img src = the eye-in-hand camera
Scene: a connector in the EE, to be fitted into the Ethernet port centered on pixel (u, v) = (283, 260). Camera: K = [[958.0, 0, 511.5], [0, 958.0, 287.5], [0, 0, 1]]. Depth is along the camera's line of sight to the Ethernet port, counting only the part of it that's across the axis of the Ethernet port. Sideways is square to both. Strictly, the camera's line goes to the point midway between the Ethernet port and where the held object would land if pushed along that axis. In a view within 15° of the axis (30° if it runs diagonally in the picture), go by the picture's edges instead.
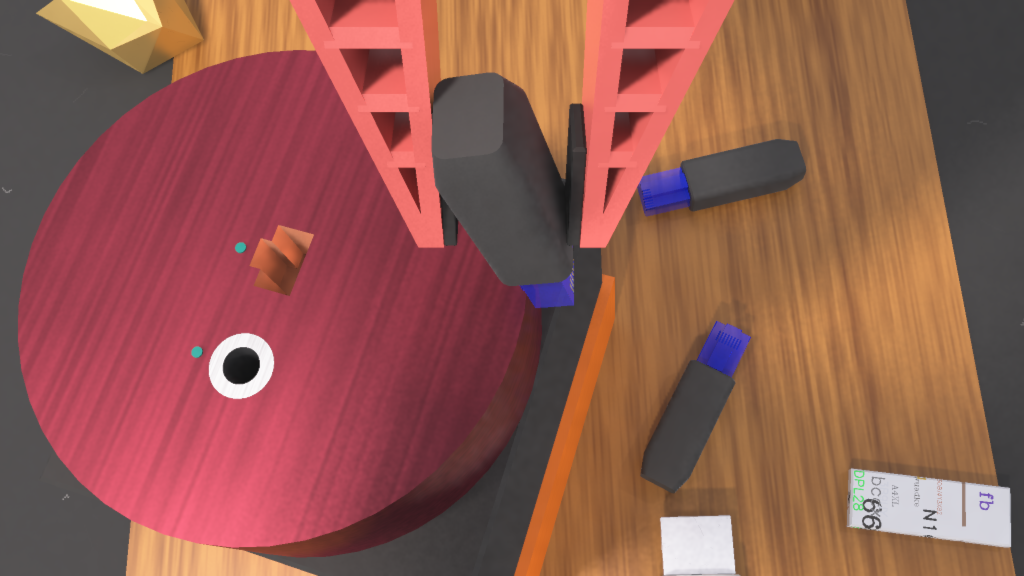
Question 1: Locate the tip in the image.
x=554, y=275

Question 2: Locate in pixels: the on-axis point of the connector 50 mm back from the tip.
x=474, y=128

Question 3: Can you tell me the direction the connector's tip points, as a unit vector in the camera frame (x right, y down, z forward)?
[0.24, 0.35, 0.91]

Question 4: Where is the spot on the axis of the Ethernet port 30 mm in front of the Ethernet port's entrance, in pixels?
x=218, y=191

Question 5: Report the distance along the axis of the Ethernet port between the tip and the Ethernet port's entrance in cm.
0.23 cm

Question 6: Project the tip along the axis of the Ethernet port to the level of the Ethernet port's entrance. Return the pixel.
x=555, y=279

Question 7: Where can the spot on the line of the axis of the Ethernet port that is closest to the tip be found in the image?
x=279, y=255

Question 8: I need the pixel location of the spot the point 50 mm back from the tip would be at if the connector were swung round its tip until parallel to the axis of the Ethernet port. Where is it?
x=530, y=141

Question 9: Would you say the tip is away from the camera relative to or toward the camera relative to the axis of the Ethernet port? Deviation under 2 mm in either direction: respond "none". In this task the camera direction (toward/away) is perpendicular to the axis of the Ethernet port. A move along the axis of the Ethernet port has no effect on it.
toward

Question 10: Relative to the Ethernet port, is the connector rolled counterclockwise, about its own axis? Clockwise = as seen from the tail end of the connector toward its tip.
yes

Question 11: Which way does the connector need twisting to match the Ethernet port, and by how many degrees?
Clockwise, 18°

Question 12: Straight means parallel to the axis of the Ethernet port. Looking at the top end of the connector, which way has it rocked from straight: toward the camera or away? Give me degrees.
Away from the camera, 6°

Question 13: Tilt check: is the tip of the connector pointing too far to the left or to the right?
right

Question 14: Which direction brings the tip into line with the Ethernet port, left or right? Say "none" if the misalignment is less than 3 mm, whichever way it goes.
left

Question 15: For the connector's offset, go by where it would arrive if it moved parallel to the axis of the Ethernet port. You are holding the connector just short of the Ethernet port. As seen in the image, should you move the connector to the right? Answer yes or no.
No
